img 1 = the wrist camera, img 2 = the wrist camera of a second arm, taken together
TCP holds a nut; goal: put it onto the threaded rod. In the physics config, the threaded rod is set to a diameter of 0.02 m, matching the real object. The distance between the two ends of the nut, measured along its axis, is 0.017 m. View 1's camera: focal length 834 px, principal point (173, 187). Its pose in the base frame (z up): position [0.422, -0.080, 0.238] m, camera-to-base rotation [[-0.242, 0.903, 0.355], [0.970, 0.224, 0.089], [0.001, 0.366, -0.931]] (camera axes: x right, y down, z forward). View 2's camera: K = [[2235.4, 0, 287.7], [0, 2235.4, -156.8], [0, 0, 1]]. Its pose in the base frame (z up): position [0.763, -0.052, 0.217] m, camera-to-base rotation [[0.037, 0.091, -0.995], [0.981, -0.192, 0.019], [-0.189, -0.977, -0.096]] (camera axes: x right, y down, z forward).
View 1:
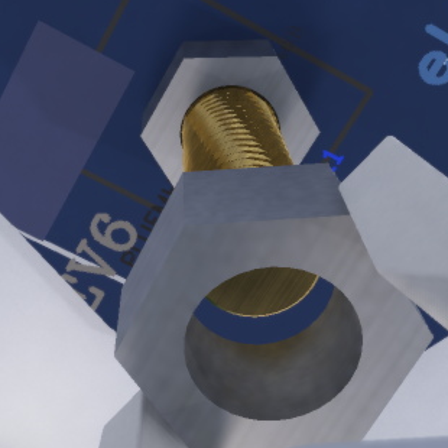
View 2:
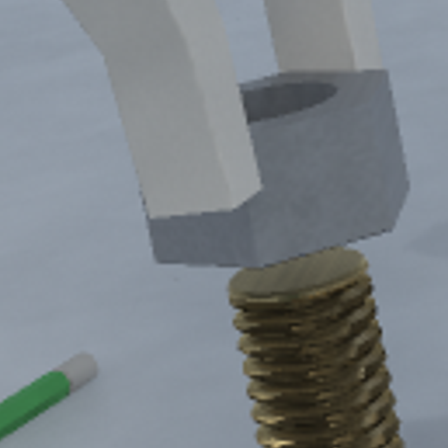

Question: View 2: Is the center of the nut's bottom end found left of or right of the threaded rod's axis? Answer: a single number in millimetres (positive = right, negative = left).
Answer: -0.3
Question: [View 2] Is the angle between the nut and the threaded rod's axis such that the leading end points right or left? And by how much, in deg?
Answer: 0°
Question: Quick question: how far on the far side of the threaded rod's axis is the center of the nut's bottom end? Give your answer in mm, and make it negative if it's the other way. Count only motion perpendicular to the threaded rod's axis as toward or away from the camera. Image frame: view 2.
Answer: 0.1
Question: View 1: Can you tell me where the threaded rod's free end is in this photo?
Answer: (256, 259)
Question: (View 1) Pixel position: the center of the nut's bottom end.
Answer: (258, 278)
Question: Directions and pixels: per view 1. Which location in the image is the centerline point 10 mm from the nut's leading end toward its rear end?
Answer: (266, 316)
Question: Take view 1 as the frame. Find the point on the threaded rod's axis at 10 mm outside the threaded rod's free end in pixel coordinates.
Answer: (263, 293)
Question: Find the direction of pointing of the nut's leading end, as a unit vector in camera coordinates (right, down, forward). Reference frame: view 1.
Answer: [0.00, -0.37, 0.93]
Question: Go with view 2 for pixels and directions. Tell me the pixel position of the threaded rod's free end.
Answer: (296, 269)
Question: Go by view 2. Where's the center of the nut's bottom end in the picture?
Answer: (285, 226)
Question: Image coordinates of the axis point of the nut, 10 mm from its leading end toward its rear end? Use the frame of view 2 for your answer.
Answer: (271, 154)
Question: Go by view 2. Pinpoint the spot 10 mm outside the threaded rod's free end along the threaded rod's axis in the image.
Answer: (282, 197)
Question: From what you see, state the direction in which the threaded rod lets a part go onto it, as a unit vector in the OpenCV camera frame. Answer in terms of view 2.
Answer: [0.19, 0.98, 0.10]
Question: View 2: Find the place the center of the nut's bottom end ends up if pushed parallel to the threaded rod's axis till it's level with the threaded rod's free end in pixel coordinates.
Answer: (294, 269)
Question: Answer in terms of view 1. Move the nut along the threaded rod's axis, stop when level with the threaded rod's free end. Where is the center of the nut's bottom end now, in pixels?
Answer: (254, 258)
